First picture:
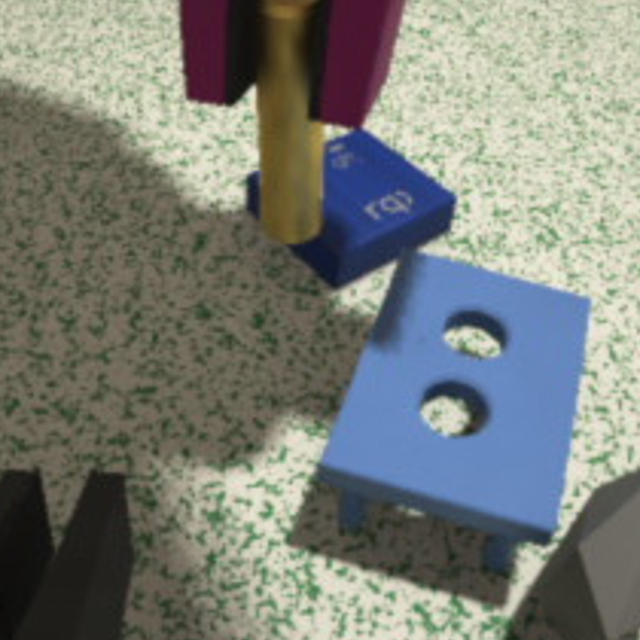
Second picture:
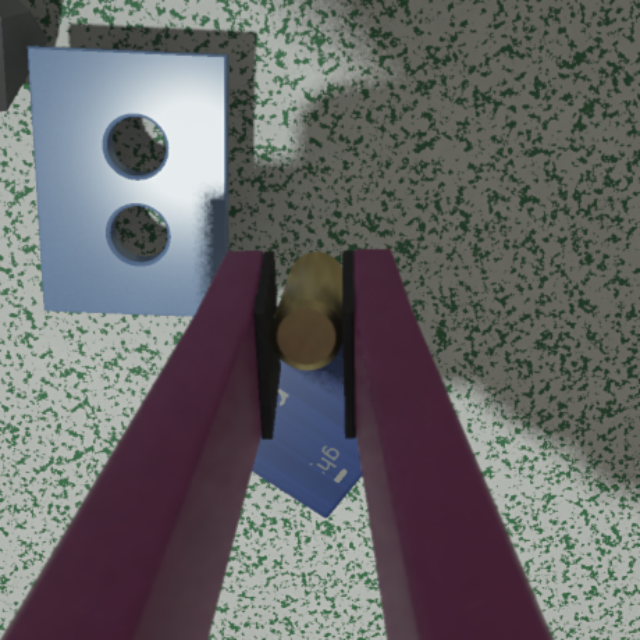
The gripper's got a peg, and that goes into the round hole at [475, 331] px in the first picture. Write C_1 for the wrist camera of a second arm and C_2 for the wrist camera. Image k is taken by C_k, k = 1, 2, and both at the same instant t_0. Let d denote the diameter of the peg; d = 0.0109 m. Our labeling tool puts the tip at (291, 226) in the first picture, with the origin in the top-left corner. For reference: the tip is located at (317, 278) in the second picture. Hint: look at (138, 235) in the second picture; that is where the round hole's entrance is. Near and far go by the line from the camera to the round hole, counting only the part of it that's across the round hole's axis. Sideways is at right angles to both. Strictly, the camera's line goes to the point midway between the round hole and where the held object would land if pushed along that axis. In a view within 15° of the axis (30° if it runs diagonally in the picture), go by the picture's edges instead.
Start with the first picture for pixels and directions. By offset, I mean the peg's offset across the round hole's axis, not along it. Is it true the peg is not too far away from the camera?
No
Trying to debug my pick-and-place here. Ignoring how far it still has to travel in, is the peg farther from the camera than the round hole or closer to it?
Farther
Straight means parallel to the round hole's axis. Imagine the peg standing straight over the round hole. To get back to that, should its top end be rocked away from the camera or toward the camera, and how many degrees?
Away from the camera, 6 degrees.
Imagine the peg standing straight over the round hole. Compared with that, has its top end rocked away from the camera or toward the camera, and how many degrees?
Toward the camera, 6 degrees.
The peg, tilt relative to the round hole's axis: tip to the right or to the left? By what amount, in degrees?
right, 1°
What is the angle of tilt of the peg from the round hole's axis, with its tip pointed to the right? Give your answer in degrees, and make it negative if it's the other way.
1
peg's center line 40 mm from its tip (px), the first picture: (290, 43)
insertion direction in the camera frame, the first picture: [-0.04, 0.64, 0.77]
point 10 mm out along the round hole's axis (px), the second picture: (127, 247)
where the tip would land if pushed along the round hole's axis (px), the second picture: (318, 266)
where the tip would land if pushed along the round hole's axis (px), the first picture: (290, 261)
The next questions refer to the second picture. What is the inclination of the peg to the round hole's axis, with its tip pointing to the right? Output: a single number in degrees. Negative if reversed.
3
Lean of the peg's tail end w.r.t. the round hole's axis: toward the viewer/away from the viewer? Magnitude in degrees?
toward, 5°
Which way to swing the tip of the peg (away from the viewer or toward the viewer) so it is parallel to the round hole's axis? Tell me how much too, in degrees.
toward, 5°
